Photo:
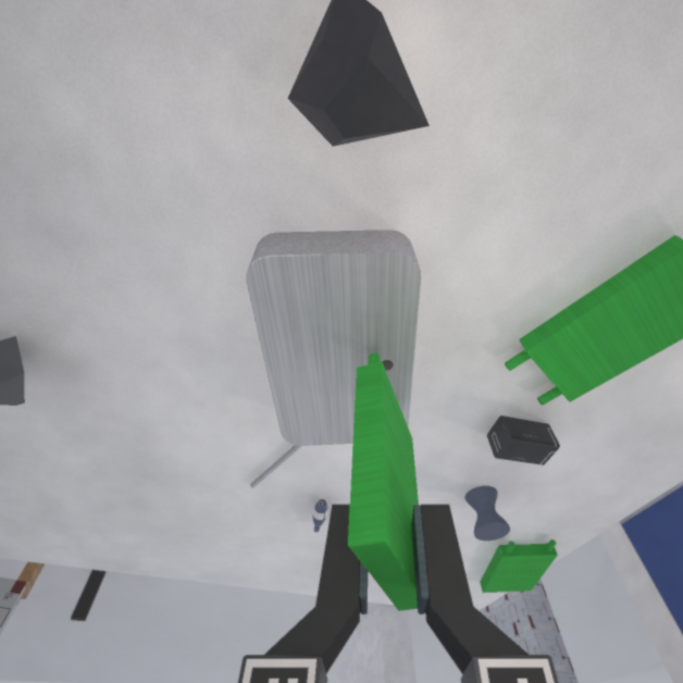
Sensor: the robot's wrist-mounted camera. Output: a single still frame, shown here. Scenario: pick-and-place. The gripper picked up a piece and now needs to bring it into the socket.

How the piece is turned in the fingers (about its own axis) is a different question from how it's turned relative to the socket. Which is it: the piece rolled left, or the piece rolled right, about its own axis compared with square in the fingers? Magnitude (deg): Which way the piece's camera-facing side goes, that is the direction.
18° left

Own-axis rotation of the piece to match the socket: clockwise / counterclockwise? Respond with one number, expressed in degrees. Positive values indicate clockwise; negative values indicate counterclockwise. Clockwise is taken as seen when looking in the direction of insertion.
18

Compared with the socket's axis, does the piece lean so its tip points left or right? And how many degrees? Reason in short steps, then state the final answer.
Tip at (386, 385)
50 mm back along its center line: (389, 488)
If it were straight, that would be at (398, 488)
The difference has a component of 9.2 px left
At about 3.1 px/mm, that's 9.2 / 3.1 = 3.0 mm
Its tail end leans asin(3.0 / 50) = 3° that way, so its tip points right
So: 3° right

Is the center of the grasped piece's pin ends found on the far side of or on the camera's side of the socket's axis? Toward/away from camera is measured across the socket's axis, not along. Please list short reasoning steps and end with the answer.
Tip at (386, 385), socket at (385, 394)
Gap along the axis ≈ 1.9 mm
Pushed straight in, it lands at (385, 382)
Its miss has a component of 11.7 px towards the camera
Scale that way ≈ 1.75 px/mm
Offset = 11.7 / 1.75 = 6.7 mm
So: camera's side

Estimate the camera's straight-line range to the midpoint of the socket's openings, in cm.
17.4 cm

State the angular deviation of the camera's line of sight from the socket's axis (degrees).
43

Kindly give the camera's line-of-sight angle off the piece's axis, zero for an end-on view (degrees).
42

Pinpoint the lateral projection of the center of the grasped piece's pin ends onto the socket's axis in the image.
(386, 397)
